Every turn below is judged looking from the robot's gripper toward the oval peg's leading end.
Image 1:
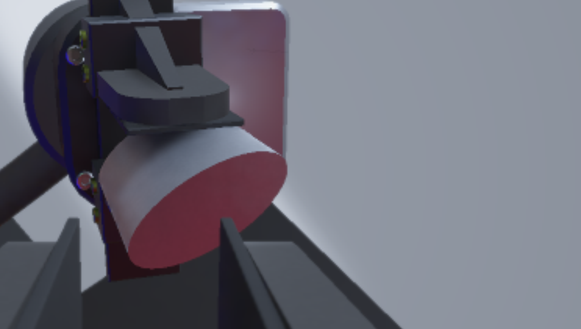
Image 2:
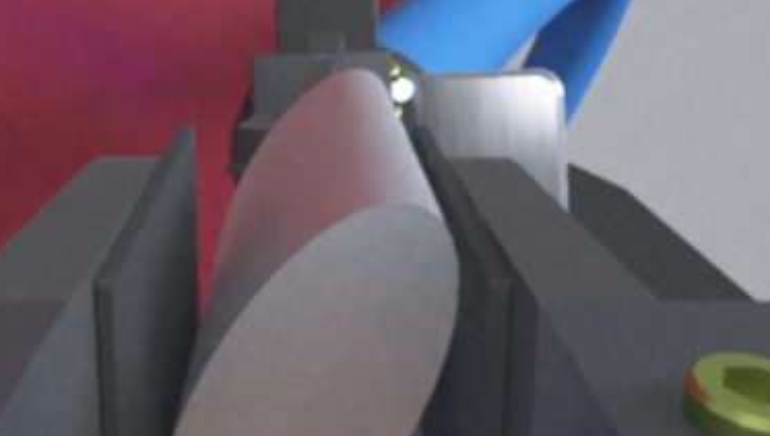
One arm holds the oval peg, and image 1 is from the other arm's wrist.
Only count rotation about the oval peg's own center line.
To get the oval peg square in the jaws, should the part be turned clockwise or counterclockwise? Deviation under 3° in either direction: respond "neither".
Counterclockwise
